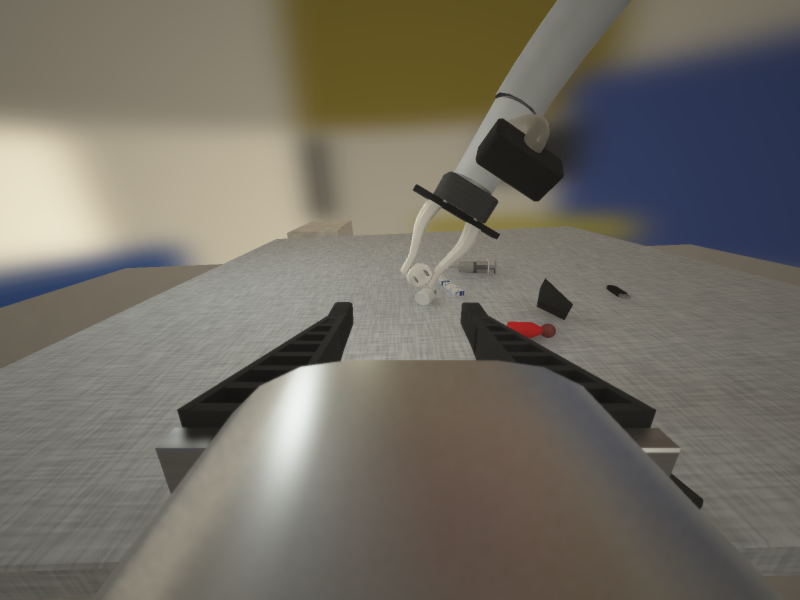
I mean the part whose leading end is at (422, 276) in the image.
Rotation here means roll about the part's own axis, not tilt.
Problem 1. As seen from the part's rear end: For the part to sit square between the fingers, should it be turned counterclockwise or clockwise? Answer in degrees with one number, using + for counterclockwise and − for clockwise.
-30
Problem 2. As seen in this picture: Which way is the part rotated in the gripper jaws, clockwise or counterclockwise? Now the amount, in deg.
30° clockwise
